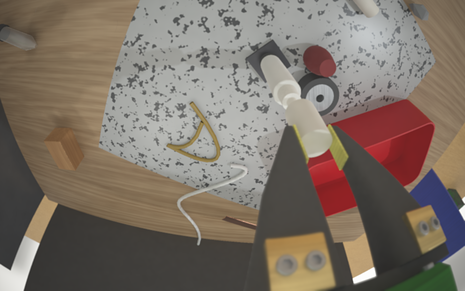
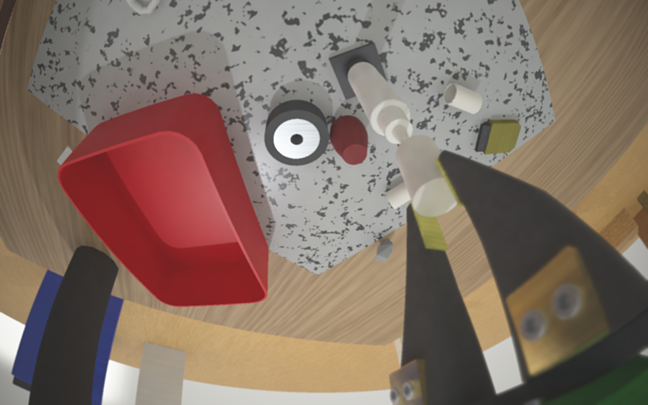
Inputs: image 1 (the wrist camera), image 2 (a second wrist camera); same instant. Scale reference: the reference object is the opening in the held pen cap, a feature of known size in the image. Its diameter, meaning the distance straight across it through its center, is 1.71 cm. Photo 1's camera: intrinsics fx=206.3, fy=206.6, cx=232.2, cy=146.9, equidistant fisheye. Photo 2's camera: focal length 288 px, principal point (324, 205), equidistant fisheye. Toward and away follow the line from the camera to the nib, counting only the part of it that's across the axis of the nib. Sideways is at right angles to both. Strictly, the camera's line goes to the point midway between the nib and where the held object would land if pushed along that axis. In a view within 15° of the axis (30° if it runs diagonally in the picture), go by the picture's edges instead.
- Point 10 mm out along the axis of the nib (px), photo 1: (299, 116)
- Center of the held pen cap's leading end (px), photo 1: (299, 112)
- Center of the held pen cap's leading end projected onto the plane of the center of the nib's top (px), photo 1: (296, 105)
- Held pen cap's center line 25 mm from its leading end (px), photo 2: (434, 190)
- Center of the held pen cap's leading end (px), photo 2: (416, 153)
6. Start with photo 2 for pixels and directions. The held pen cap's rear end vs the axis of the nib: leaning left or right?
Left
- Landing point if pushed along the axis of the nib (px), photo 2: (410, 143)
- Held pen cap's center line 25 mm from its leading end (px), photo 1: (312, 138)
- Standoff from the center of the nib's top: 8.7 mm
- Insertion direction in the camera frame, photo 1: [-0.01, -0.65, 0.76]
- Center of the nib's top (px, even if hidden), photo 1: (295, 108)
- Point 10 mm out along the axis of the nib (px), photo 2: (412, 153)
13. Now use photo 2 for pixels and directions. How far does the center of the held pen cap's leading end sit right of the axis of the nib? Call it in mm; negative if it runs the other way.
1.6
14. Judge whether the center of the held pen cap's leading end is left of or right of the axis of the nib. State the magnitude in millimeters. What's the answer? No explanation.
Right, 1.6 mm
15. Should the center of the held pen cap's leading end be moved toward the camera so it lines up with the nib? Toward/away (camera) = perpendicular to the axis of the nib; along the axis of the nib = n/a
Yes
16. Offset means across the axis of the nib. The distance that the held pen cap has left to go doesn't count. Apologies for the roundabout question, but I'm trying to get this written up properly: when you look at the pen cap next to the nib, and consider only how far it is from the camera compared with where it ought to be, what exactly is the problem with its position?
It's too far from the camera
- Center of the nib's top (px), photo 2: (405, 141)
